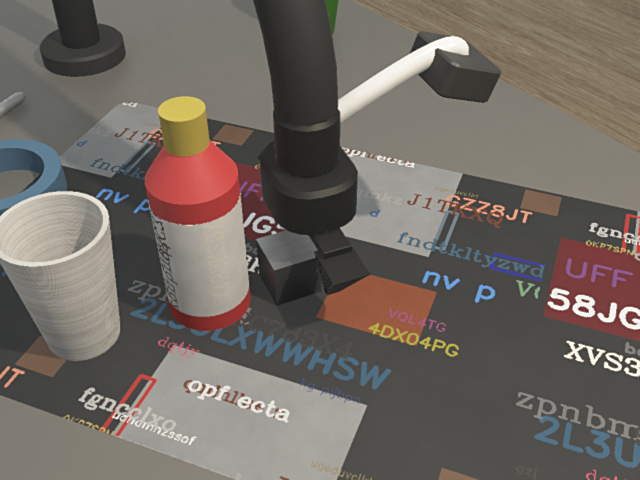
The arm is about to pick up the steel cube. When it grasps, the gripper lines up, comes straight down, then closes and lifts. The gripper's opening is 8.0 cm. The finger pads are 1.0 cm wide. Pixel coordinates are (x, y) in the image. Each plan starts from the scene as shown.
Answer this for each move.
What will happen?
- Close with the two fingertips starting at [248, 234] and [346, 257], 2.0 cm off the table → It slips out as the fingers close.
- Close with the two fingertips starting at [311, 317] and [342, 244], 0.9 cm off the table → It slips out as the fingers close.
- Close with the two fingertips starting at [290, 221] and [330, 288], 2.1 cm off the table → It's held firmly, and lifts cleanly.
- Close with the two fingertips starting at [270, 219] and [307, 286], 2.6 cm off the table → It's held firmly, and lifts cleanly.
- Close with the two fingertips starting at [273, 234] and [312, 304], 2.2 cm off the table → It's held firmly, and lifts cleanly.
